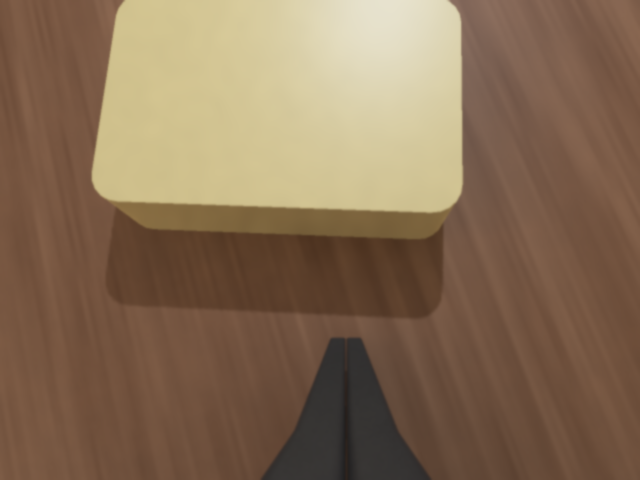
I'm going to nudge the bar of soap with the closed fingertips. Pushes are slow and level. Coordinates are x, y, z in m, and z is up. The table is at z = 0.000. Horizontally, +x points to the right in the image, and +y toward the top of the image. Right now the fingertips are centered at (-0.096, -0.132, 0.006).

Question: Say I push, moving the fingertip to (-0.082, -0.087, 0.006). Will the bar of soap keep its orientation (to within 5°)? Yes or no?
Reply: No
